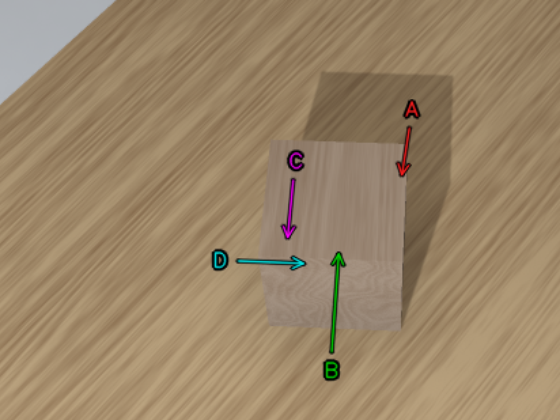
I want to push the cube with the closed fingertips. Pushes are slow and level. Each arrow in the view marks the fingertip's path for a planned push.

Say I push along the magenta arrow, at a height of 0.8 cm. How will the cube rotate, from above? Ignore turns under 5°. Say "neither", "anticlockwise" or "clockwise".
anticlockwise
